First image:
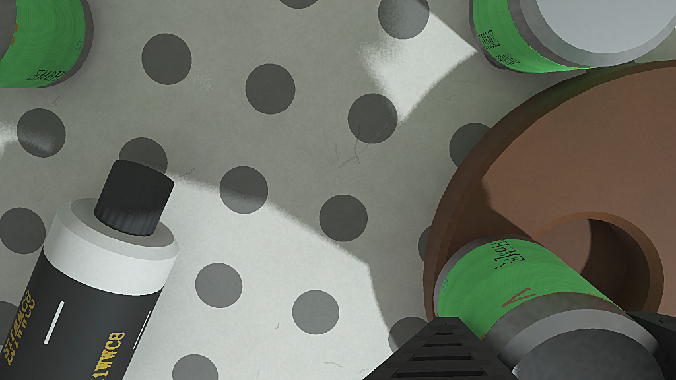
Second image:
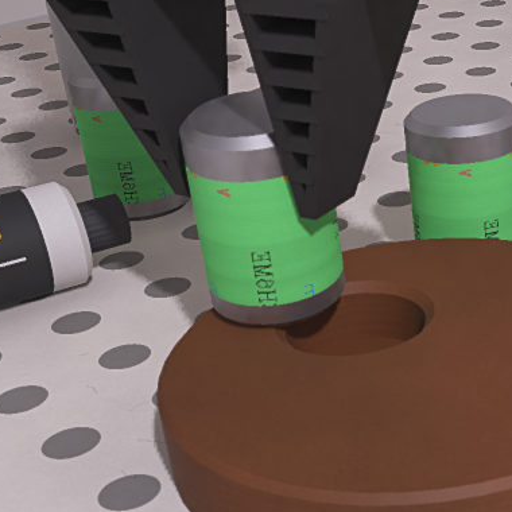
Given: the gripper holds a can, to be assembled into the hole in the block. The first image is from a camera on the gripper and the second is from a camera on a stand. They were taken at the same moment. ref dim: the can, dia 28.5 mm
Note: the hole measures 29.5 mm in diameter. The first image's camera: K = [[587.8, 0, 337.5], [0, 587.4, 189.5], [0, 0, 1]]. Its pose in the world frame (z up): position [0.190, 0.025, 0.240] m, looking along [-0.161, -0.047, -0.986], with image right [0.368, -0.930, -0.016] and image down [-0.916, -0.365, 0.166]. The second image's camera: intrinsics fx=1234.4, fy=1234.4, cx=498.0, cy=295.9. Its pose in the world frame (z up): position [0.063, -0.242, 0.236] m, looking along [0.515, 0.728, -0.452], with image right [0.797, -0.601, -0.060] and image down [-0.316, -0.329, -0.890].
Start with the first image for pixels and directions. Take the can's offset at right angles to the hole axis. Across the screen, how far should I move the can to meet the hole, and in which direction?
19.1 mm to the right

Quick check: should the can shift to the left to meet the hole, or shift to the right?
It should shift to the right.

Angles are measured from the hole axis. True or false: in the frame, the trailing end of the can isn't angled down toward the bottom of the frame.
False

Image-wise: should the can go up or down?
Up
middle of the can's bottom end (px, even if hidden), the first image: [497, 294]
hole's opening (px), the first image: [585, 287]
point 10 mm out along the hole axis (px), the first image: [605, 303]
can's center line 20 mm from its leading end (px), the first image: [529, 336]
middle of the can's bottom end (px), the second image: [279, 297]
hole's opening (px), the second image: [354, 316]
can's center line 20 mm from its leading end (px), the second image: [266, 214]
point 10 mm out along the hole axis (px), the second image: [349, 273]
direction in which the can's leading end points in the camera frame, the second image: [0.05, 0.86, 0.51]
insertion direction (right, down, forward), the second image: [0.06, 0.89, 0.45]
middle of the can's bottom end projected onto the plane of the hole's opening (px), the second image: [280, 301]
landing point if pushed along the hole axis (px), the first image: [496, 292]
